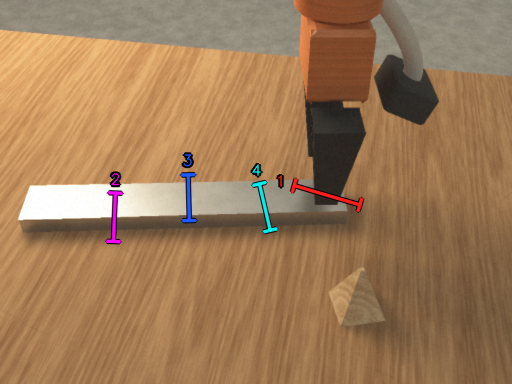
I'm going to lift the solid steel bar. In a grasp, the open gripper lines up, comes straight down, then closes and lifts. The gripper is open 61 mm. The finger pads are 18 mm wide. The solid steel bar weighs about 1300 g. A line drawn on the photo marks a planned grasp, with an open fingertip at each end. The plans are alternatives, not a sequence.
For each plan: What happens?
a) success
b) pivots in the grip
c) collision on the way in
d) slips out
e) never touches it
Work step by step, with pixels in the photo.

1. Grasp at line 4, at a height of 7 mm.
Open fingertips: (259, 183) and (270, 230)
Way in: clear.
The fingers overlap it by 8 mm from their tips.
Width at the pads: 44 mm
Once gripped, the pads press on it about 5° from head-on.
Weight: about 1300 g
Center of mass: (186, 204), 66 mm horizontally from the middle of where it's gripped
That's more twist than the pads can resist.
Answer: b

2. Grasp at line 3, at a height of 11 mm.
Open fingertips: (188, 174) and (189, 220)
Way in: clear.
The fingers overlap it by 3 mm from their tips.
Width at the pads: 43 mm
Once gripped, the pads press on it head-on.
Weight: about 1300 g
Center of mass: (186, 204), 3 mm horizontally from the middle of where it's gripped
The pads can hold that.
Answer: a
